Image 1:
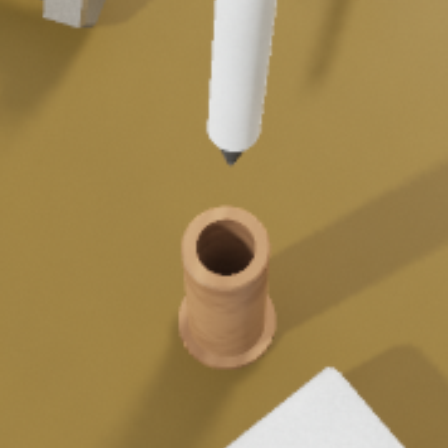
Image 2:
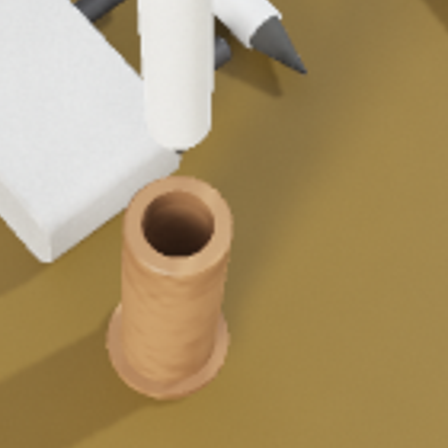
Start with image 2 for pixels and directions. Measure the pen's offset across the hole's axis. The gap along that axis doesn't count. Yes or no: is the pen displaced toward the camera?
Yes
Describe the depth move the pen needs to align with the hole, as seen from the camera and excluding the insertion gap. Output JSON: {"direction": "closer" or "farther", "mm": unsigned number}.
{"direction": "farther", "mm": 3.3}
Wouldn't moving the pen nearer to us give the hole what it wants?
No
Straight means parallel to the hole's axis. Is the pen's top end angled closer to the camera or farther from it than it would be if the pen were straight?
It's angled closer to the camera.
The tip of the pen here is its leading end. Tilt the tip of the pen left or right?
Left
